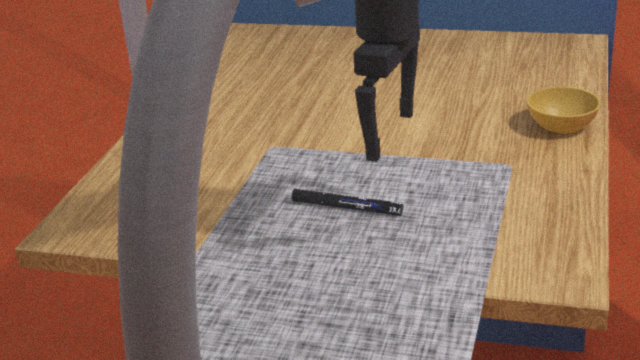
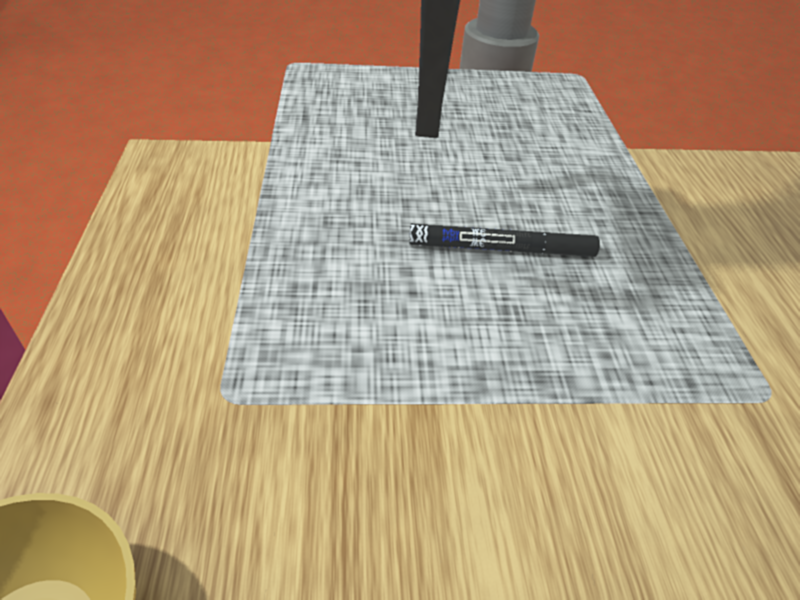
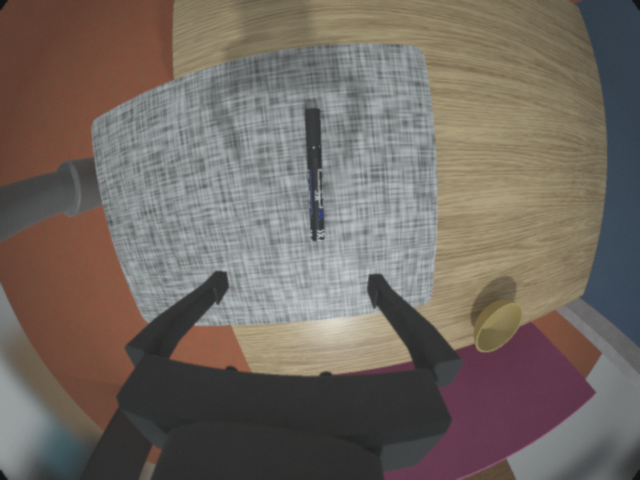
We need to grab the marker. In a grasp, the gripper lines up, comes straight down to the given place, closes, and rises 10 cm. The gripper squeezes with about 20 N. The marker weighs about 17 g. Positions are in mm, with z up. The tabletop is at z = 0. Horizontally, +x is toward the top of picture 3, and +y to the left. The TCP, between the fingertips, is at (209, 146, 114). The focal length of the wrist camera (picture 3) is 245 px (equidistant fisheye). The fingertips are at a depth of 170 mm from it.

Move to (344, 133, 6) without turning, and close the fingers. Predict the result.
It's held firmly, and lifts cleanly.
